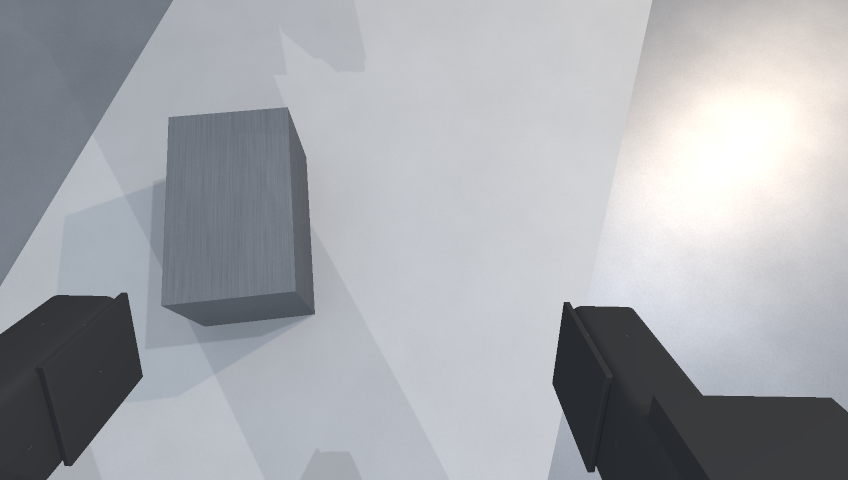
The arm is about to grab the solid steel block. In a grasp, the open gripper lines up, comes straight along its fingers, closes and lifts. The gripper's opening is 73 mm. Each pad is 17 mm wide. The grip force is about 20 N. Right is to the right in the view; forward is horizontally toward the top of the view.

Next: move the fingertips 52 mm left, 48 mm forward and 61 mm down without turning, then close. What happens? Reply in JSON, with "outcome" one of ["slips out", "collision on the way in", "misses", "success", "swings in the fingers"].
{"outcome": "misses"}
